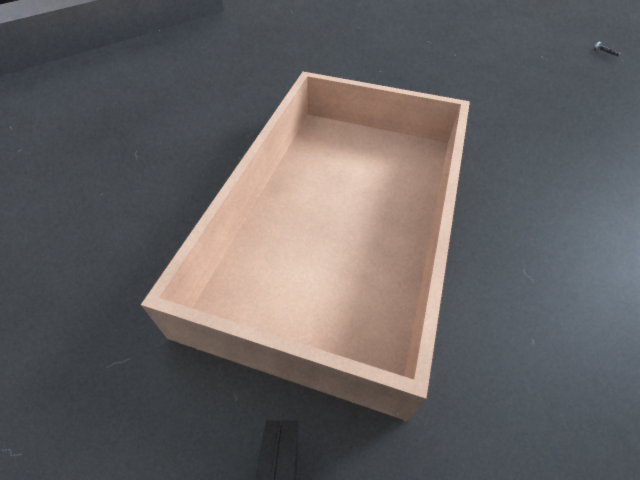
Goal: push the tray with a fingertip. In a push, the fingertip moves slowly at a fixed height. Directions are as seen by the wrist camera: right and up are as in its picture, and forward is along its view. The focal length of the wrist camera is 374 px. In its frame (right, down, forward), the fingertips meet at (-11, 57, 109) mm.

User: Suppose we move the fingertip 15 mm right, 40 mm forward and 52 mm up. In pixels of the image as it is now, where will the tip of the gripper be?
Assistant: (330, 253)

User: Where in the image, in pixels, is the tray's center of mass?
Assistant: (341, 209)

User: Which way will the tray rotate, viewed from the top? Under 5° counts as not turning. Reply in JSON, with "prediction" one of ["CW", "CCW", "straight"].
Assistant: {"prediction": "straight"}

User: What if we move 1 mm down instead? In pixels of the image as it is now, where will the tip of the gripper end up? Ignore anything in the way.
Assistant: (282, 438)

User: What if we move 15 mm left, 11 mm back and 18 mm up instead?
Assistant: (219, 388)
